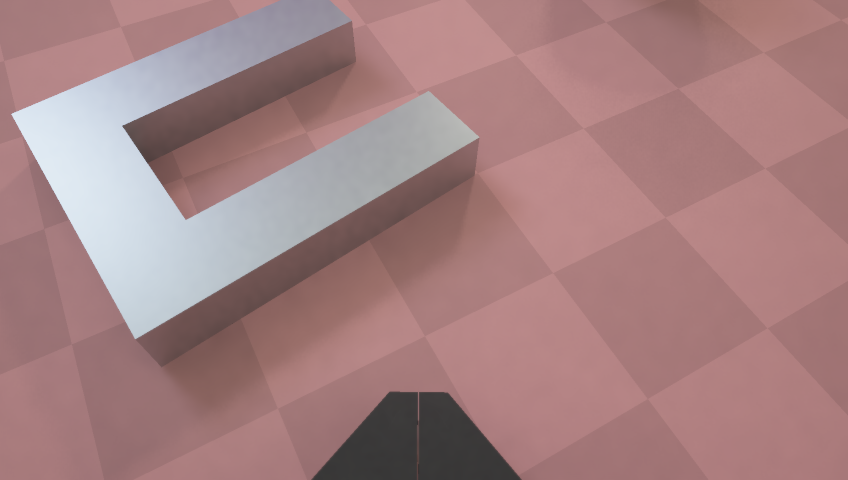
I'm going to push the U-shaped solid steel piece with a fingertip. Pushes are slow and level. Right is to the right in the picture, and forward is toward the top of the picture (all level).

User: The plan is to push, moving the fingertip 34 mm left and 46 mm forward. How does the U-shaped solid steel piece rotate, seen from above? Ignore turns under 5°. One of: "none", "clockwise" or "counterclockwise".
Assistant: none

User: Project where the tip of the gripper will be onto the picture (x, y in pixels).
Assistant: [284, 225]

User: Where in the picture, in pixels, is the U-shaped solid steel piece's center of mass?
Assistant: [230, 155]
